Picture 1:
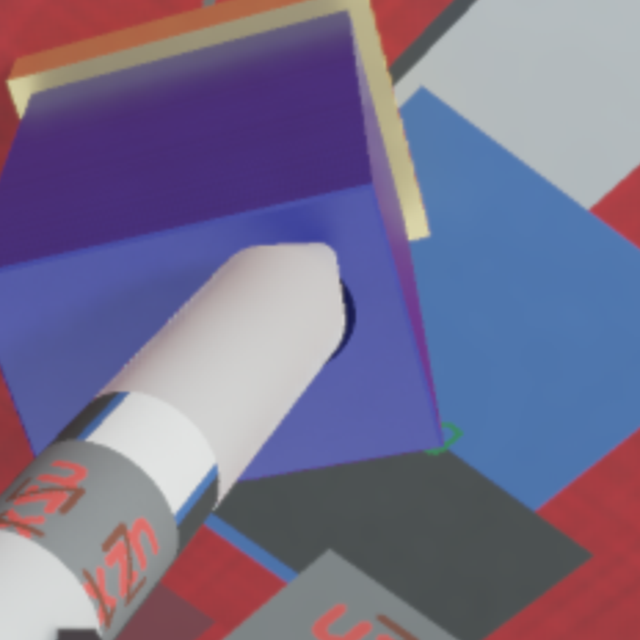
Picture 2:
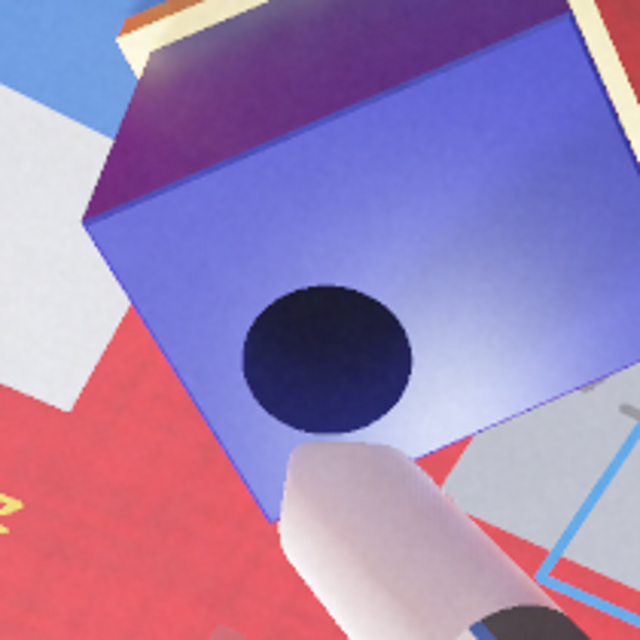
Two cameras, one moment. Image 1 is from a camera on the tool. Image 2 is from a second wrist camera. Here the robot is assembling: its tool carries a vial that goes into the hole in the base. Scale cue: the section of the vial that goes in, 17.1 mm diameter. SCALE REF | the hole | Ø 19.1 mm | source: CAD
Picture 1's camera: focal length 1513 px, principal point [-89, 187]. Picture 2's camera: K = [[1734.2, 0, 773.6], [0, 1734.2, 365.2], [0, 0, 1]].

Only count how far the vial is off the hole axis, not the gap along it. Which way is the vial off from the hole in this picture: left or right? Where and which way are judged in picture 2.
left

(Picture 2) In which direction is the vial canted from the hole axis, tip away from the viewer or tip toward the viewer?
away

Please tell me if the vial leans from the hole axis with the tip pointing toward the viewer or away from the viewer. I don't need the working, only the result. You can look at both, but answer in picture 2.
away

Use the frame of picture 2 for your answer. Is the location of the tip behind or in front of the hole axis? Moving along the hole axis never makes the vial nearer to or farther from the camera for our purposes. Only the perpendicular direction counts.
behind

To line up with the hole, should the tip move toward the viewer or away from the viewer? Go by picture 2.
toward
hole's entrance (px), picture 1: [284, 315]
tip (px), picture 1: [320, 257]
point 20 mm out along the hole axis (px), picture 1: [285, 395]
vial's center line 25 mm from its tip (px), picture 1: [248, 342]
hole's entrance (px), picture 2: [328, 361]
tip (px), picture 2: [306, 458]
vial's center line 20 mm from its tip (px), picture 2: [371, 532]
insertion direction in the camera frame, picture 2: [-0.21, -0.43, 0.88]
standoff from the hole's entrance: 2.6 mm
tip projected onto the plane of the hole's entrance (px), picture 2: [307, 447]
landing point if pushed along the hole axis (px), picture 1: [320, 248]
